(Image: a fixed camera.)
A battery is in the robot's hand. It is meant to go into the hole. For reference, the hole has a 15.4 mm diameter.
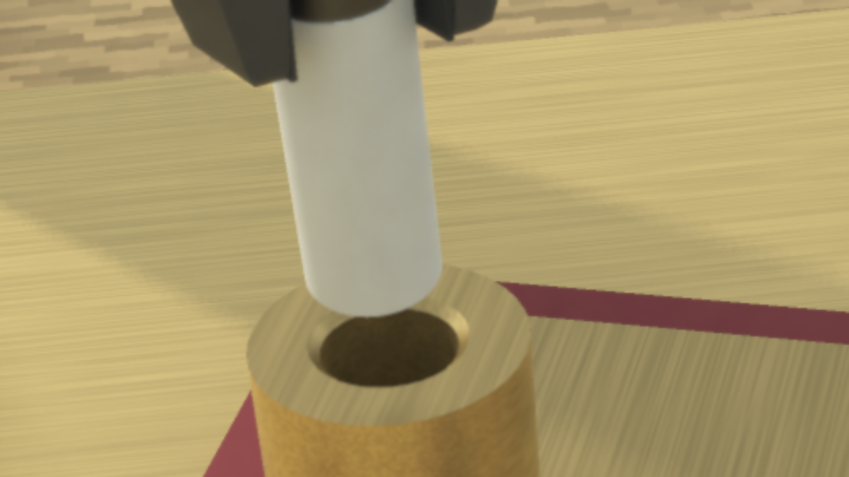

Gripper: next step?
Swing the battery's rear end 8° further from the camera, pivoting on its leading end. Shift the battery 0.7 mm to the right and 5.8 mm further from the camera. Then push it straight in.
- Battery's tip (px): (373, 272)
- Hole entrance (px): (388, 339)
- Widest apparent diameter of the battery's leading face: 137 px
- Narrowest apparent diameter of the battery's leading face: 91 px
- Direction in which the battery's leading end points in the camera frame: [0.07, 0.69, 0.72]
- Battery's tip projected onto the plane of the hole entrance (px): (385, 371)
